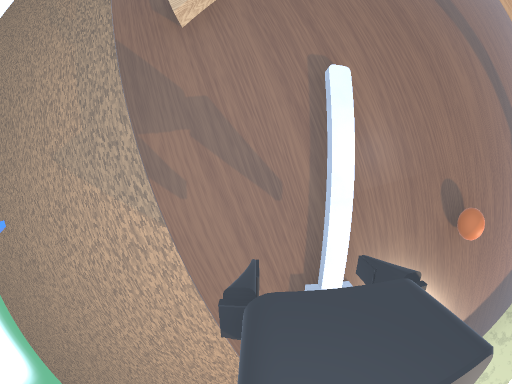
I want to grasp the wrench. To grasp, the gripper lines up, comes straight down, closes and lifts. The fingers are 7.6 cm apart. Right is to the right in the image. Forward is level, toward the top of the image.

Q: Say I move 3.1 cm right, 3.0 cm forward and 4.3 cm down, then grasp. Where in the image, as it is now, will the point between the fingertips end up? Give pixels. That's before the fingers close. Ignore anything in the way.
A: [333, 214]

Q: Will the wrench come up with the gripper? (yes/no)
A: yes

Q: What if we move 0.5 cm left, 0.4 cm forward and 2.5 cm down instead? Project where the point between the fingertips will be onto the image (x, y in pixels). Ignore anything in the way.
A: [298, 250]

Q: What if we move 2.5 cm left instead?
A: [277, 269]

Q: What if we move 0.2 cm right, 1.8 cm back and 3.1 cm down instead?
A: [303, 269]
